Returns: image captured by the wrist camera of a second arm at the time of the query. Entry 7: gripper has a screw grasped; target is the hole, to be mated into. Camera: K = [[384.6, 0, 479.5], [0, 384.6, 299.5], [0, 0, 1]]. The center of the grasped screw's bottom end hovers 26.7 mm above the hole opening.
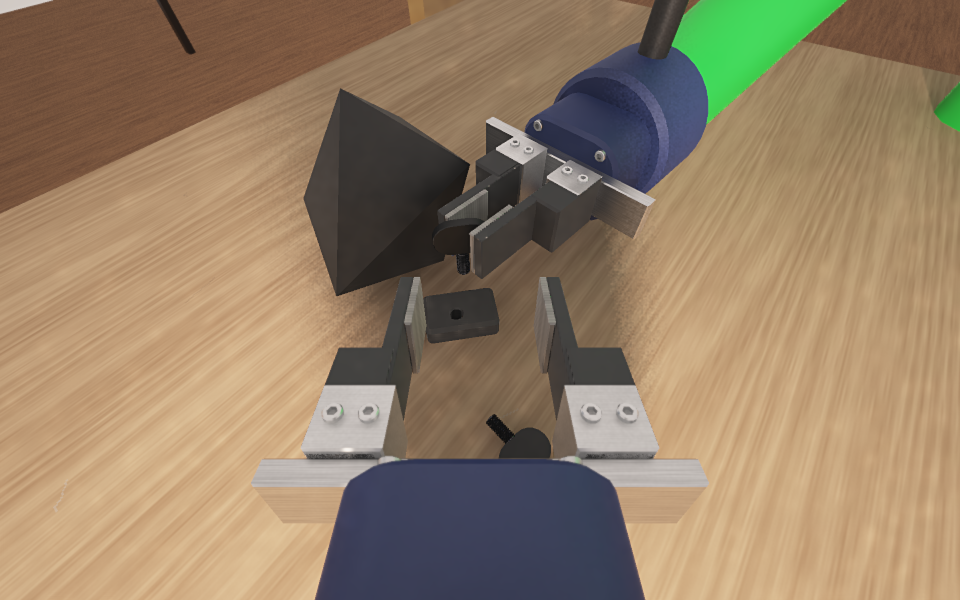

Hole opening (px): [456, 313]
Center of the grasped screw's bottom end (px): [463, 270]
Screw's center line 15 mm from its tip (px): [462, 246]
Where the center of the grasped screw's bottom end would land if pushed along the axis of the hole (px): [466, 304]
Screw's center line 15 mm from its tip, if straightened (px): [462, 246]
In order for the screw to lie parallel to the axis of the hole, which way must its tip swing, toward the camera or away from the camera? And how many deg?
0°
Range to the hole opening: 19.2 cm
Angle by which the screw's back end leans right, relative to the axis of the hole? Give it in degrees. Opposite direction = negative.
0
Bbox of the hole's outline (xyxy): [450, 308, 462, 318]
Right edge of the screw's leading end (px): [470, 269]
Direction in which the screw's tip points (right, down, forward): [0.01, 0.59, 0.81]
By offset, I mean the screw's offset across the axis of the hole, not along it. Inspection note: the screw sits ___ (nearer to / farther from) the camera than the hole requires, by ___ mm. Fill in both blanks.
Farther from, 5 mm
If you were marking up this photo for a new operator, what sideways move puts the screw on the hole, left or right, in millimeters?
Left, 5 mm
